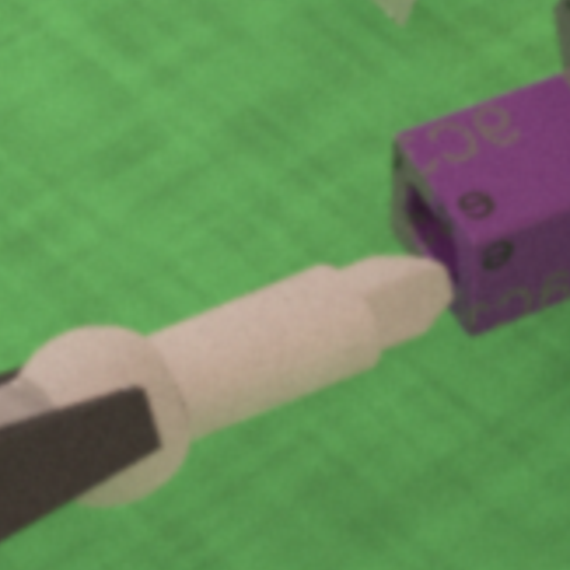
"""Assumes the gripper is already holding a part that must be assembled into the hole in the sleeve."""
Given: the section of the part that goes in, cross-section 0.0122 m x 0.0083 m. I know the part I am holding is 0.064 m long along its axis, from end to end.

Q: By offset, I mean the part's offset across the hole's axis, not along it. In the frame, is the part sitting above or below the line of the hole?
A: Below
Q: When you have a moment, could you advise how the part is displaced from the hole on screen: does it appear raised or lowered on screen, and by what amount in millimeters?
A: Lowered, 5.1 mm
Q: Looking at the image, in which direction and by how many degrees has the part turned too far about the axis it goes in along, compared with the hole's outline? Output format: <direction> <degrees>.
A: counterclockwise 32
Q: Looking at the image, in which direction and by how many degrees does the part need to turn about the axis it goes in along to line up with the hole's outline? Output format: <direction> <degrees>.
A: clockwise 32
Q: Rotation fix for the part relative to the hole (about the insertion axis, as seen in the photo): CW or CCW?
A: CW
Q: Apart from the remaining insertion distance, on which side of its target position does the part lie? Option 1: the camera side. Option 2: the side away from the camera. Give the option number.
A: 1
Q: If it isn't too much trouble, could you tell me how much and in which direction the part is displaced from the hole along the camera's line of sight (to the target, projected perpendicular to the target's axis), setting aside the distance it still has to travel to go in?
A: 4.6 mm toward the camera
